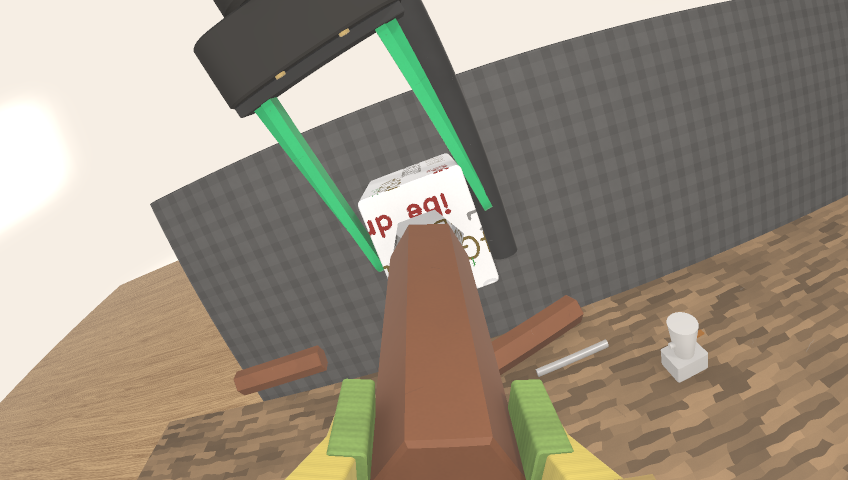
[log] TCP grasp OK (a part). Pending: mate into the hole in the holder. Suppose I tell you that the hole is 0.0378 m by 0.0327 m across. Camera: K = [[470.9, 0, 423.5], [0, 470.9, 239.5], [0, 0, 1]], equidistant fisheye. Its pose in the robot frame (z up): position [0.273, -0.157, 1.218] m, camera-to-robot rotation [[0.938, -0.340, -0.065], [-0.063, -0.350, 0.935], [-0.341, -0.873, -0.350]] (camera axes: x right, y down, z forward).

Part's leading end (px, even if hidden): [429, 254]
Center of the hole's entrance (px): [427, 246]
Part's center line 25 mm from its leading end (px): [430, 278]
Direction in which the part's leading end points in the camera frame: [-0.02, -0.36, 0.93]
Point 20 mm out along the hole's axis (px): [429, 259]
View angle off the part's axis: 23 deg
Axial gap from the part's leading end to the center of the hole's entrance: 12.9 mm
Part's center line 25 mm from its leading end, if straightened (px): [431, 272]
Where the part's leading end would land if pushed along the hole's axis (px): [427, 247]
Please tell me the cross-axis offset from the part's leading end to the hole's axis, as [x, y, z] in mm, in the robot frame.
[0.0, 0.0, 0.2]
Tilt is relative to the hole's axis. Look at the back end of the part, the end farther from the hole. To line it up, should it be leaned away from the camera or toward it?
Toward it
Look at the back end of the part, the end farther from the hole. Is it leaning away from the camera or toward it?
Away
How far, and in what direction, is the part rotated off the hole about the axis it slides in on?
19 degrees clockwise
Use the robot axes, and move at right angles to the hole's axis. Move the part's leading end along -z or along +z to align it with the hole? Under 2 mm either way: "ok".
ok
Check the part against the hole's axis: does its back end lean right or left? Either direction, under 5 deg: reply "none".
none
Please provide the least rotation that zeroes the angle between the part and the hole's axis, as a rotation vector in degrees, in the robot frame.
[-5, 0, 2]
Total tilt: 6 deg
